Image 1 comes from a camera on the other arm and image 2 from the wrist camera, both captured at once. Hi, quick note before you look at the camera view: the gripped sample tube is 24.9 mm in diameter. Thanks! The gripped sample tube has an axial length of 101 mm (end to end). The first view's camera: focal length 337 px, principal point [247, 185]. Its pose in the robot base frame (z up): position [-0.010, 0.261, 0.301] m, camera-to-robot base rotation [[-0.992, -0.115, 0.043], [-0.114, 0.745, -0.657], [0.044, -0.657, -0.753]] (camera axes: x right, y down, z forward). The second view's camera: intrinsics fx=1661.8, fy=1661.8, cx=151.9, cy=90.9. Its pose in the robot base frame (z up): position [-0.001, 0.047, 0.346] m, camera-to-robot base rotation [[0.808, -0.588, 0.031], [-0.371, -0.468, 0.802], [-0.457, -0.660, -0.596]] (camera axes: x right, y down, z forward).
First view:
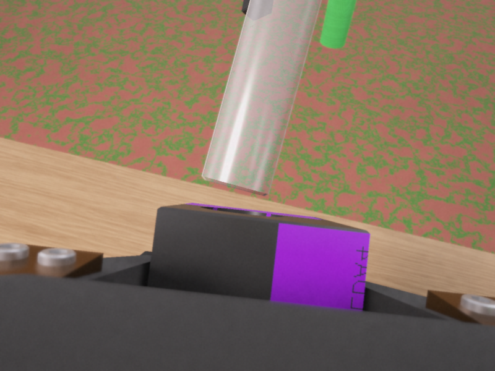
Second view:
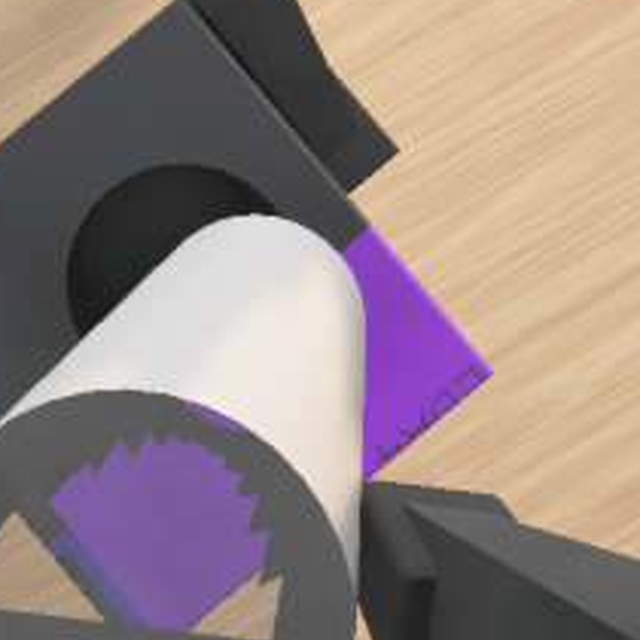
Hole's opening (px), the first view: [242, 211]
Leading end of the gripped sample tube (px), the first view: [234, 187]
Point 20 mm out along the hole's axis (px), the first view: [249, 152]
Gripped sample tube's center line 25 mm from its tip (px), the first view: [253, 120]
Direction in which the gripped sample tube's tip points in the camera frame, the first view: [-0.26, 0.96, -0.01]
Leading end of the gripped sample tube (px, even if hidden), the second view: [256, 322]
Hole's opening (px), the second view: [183, 281]
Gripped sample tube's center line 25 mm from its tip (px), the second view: [238, 362]
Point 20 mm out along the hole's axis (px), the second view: [186, 292]
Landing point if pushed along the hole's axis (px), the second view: [252, 317]
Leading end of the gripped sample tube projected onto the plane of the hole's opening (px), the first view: [232, 209]
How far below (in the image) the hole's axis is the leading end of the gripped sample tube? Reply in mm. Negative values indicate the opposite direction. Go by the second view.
+4.3
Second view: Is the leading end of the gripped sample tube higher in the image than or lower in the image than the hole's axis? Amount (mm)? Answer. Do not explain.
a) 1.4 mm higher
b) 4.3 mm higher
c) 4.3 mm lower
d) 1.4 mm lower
c
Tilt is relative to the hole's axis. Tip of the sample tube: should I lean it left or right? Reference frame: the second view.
Left.
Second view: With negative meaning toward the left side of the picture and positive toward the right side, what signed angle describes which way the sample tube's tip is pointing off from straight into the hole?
+8°
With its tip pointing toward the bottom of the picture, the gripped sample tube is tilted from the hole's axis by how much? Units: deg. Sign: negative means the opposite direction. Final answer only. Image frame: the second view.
-4
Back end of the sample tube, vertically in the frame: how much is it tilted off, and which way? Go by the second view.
4°, down
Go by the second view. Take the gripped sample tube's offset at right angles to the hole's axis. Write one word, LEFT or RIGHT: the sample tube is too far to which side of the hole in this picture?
RIGHT
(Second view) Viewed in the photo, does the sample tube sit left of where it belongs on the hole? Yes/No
No
